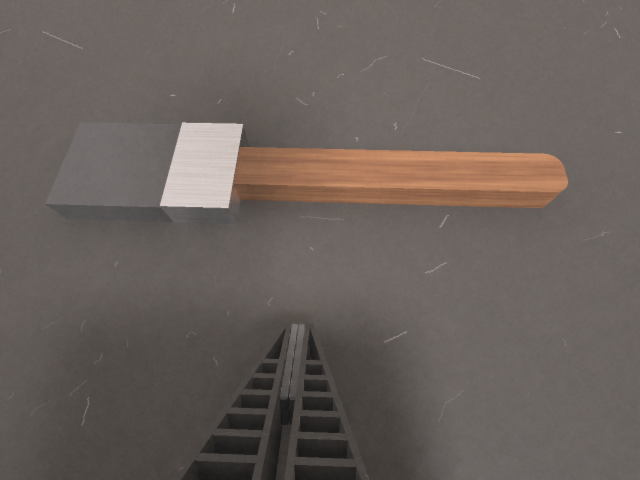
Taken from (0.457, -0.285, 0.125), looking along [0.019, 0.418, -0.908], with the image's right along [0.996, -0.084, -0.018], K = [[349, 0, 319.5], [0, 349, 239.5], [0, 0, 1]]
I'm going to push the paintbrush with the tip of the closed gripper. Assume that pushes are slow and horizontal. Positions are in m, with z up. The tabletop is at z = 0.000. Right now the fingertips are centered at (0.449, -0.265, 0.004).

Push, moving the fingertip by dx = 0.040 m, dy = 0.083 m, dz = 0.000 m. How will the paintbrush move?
It slides, and turns counterclockwise by about 20° (seen from above).

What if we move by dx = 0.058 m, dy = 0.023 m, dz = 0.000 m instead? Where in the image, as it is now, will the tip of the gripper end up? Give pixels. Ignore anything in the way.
(452, 258)

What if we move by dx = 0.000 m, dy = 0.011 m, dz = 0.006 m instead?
(294, 301)

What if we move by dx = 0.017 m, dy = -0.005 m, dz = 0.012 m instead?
(353, 342)
